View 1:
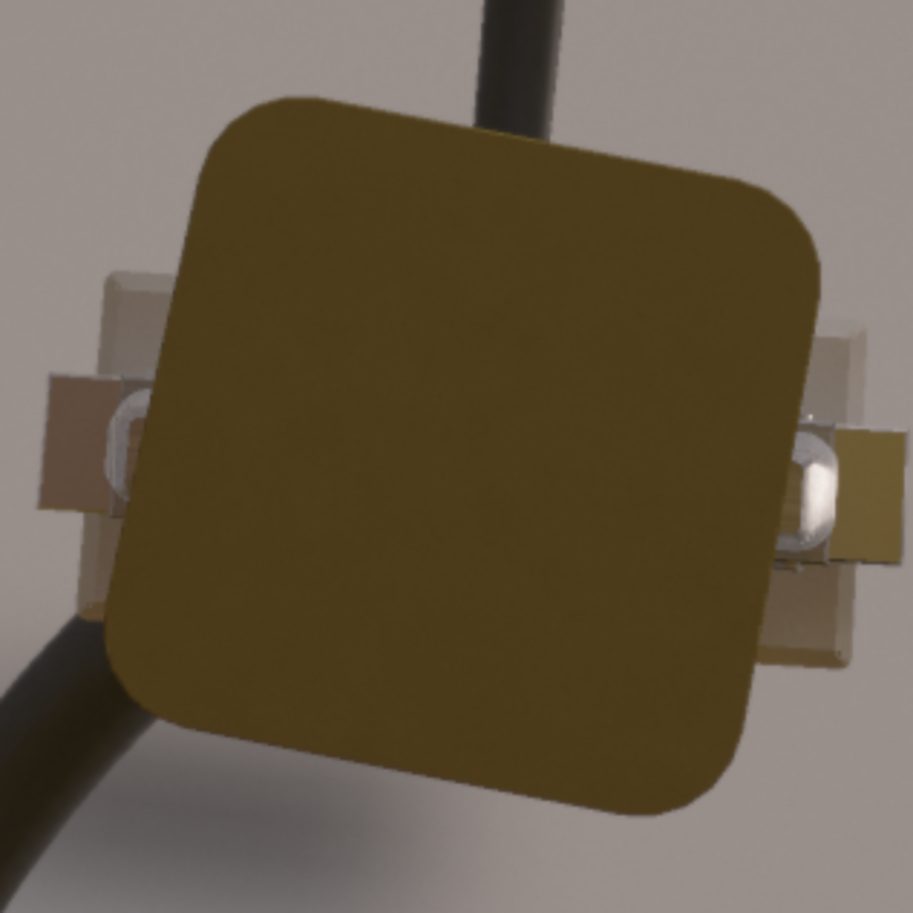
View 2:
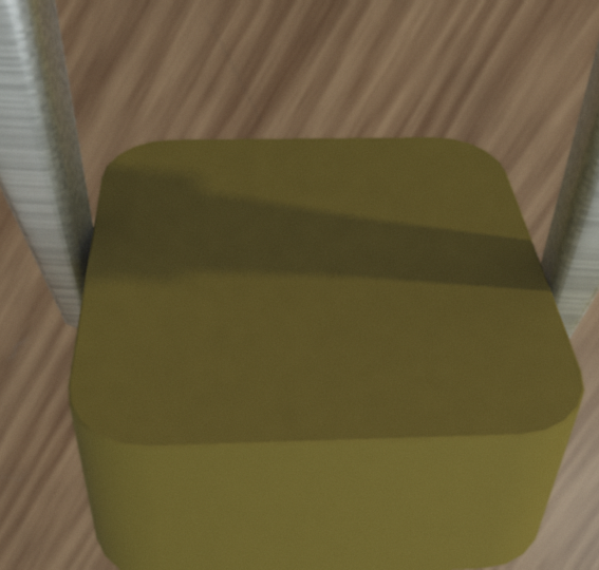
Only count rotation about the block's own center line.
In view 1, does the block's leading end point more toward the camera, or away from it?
toward
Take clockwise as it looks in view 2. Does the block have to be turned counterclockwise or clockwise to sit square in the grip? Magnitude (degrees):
clockwise, 7 degrees
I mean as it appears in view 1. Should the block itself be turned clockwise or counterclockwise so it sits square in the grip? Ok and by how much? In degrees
counterclockwise, 7 degrees
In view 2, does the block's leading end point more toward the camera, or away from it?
away
